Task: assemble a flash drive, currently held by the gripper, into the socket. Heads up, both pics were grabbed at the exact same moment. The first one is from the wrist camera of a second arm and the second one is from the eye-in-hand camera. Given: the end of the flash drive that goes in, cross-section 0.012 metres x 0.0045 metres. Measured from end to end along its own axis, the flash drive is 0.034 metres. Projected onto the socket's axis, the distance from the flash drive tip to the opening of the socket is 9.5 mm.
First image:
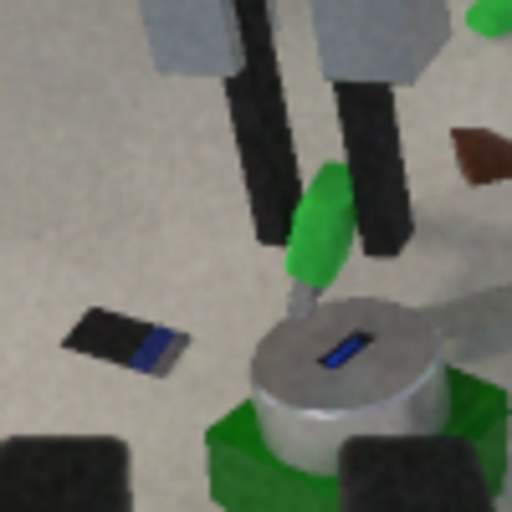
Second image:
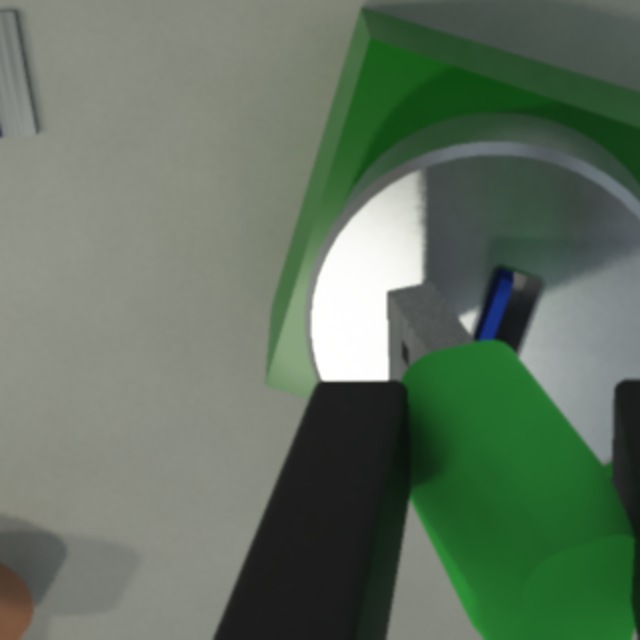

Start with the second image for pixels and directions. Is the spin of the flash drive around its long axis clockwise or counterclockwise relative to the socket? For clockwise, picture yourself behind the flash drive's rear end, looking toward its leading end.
counterclockwise
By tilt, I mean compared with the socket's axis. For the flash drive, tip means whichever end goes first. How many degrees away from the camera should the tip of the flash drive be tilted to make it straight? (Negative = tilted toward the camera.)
5°
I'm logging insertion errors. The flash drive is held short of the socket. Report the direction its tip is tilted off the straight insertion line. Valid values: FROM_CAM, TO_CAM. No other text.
TO_CAM
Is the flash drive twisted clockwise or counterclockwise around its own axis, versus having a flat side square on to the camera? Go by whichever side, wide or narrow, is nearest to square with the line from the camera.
clockwise
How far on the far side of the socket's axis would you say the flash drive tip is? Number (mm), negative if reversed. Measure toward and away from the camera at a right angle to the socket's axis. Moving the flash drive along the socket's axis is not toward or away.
-1.9
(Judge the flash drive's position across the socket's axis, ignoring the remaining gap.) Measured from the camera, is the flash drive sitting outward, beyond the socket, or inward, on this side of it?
Inward
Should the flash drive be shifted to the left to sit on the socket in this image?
No
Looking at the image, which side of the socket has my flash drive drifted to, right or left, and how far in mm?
Left, 8.7 mm
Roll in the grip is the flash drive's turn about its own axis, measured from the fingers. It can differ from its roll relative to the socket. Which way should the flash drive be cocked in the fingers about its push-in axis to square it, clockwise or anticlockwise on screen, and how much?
anticlockwise, 2°
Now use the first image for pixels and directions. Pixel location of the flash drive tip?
(307, 298)
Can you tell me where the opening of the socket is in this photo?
(346, 350)
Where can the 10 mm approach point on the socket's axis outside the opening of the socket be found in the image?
(338, 309)
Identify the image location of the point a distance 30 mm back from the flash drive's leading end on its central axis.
(332, 199)
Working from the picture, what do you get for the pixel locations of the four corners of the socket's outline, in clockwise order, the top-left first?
(316, 362), (357, 330), (375, 338), (334, 370)
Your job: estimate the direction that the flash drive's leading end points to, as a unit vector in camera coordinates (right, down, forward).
[-0.12, 0.71, 0.69]
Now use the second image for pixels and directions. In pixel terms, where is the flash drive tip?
(409, 340)
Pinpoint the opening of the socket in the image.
(501, 327)
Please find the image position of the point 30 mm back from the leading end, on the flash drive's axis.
(552, 568)
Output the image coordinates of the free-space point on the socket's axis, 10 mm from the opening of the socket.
(500, 372)
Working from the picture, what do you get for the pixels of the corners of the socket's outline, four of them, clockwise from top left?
(497, 266), (543, 281), (504, 386), (459, 372)
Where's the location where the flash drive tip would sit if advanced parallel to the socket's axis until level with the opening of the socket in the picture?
(418, 300)
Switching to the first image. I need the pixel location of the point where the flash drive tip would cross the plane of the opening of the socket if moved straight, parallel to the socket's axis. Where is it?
(315, 336)
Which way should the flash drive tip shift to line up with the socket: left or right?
right
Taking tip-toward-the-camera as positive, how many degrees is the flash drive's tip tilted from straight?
-20 degrees
